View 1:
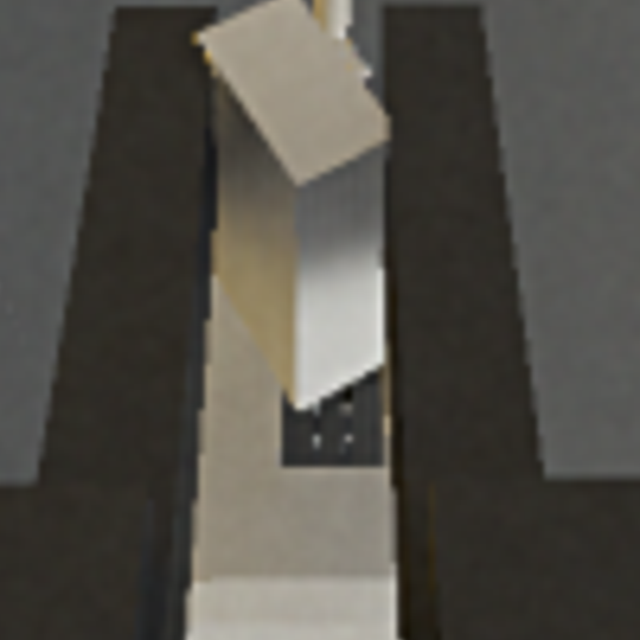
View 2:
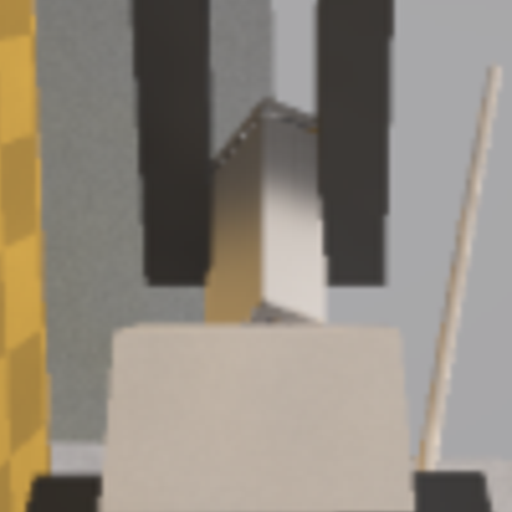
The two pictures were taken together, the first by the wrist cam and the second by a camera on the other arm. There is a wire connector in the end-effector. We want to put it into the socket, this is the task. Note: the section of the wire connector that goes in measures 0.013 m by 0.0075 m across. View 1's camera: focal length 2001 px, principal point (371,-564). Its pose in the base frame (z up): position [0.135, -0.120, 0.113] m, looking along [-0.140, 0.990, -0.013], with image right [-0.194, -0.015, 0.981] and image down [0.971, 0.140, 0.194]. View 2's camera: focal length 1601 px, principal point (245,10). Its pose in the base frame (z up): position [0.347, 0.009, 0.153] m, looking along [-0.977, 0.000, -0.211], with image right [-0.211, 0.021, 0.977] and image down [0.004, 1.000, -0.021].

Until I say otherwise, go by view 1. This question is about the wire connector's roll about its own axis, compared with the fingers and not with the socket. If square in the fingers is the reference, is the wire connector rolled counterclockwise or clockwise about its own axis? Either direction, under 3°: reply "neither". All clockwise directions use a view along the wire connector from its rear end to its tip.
counterclockwise

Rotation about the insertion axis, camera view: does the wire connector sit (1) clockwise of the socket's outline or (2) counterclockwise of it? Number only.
2

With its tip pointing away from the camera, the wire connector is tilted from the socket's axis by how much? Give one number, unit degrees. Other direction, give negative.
0.0

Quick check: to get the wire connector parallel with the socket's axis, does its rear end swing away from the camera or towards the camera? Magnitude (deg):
0.0°

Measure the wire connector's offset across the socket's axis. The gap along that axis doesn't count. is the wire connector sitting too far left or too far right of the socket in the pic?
too far left

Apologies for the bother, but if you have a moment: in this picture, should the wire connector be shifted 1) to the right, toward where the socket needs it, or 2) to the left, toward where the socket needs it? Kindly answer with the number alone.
1

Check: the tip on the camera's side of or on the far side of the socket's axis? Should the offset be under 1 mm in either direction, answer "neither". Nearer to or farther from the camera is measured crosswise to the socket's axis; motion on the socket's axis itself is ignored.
neither
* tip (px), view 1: (297,321)
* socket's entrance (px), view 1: (332,383)
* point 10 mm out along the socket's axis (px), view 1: (333,310)
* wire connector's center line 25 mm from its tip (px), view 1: (295,116)
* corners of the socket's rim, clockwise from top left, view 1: (282,305), (381,304), (386,467), (279,468)
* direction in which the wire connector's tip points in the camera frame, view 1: [-0.02, 0.83, 0.56]
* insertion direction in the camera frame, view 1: [-0.02, 0.83, 0.56]
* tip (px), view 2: (264,343)
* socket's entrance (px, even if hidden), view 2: (291,415)
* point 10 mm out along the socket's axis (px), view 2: (290,335)
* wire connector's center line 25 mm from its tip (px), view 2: (263,168)
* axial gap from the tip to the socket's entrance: 9 mm
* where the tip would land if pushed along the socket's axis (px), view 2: (264,415)
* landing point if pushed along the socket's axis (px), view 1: (298,385)
